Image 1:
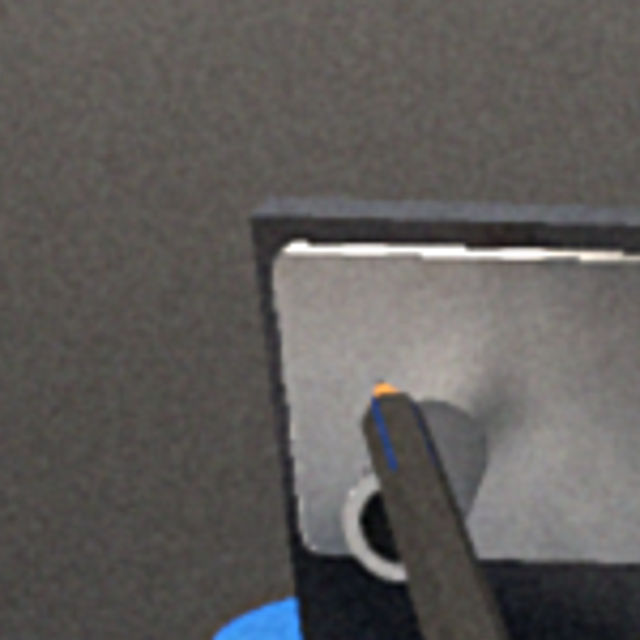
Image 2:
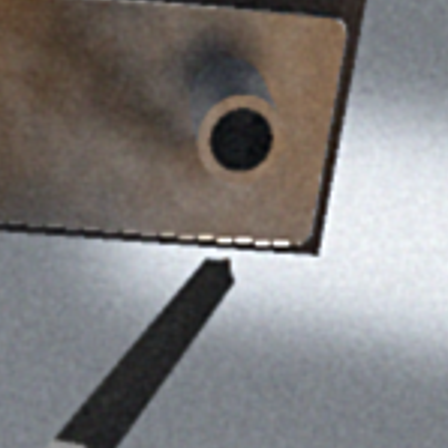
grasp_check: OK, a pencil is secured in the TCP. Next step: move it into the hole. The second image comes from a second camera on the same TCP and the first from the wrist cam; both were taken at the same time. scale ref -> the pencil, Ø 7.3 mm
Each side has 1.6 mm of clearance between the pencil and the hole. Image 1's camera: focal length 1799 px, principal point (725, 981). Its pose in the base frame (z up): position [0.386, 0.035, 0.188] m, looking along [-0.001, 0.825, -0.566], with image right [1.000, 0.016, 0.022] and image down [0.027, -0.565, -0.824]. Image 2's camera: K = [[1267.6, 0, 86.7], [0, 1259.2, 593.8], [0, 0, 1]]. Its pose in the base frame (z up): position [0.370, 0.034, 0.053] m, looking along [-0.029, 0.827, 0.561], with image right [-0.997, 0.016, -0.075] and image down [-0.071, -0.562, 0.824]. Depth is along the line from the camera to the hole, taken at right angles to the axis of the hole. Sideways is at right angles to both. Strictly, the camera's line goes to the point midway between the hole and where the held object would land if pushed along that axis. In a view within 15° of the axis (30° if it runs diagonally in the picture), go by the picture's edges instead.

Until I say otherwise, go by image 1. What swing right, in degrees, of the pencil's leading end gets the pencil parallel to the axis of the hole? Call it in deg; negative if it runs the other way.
15.5

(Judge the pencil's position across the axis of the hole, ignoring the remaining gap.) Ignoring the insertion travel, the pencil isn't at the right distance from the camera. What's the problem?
It's too close to the camera.

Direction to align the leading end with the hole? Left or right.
Right

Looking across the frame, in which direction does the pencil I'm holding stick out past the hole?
To the left.
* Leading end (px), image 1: (380, 384)
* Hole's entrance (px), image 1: (401, 526)
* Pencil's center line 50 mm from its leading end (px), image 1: (440, 561)
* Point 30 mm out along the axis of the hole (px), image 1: (357, 621)
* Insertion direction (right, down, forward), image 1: [0.02, -0.57, 0.82]
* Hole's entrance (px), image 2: (241, 140)
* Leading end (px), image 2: (228, 259)
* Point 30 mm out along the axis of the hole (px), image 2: (258, 193)
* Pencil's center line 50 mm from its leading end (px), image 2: (158, 349)
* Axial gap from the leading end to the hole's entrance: 4.6 mm
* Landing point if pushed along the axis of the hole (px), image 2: (226, 250)
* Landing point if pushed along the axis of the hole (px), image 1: (387, 373)

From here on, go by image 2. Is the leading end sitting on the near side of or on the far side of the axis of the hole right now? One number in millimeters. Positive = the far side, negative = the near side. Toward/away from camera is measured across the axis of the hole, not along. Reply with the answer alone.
17.5
